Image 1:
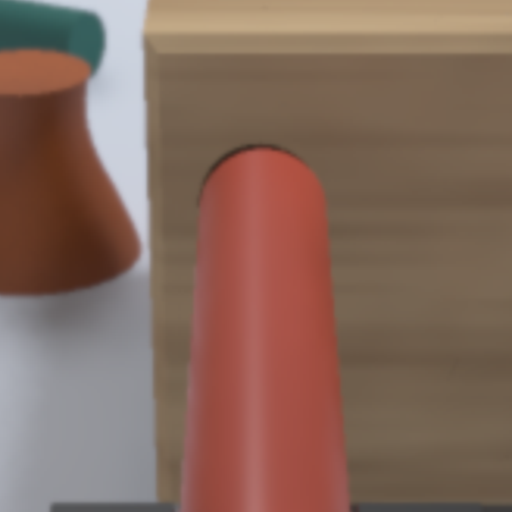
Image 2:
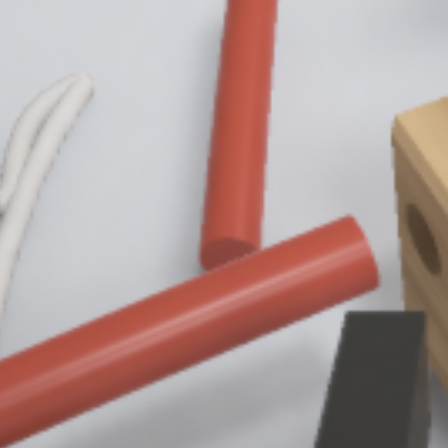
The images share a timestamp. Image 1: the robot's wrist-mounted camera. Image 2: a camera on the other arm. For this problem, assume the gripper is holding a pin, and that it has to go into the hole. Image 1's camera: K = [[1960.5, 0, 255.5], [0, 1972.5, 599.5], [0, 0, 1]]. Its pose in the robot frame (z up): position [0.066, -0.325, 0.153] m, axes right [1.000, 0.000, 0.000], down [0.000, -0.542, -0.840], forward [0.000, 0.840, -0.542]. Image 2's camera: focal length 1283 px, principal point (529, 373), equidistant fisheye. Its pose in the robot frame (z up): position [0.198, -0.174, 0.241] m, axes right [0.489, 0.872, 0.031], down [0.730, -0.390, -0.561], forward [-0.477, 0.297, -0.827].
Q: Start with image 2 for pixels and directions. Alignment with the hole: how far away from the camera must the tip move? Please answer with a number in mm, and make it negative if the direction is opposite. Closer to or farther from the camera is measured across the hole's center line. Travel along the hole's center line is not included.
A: +3.1
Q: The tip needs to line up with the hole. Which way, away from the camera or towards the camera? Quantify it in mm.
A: away, 3.1 mm
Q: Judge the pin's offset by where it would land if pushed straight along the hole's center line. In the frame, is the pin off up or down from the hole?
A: up
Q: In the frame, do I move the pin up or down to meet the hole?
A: down
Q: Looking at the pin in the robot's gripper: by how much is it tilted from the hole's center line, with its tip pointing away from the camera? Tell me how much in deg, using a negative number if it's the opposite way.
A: 0
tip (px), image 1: (262, 210)
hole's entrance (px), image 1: (259, 202)
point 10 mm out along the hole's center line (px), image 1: (259, 237)
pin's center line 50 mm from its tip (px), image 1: (264, 432)
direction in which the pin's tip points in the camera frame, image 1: [0.00, -0.54, 0.84]
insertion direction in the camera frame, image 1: [0.00, -0.54, 0.84]
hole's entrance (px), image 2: (423, 239)
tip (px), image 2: (362, 251)
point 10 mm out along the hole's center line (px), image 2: (371, 260)
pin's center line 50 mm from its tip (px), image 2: (88, 366)
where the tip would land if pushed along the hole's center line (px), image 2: (423, 227)
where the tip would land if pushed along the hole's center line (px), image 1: (262, 171)
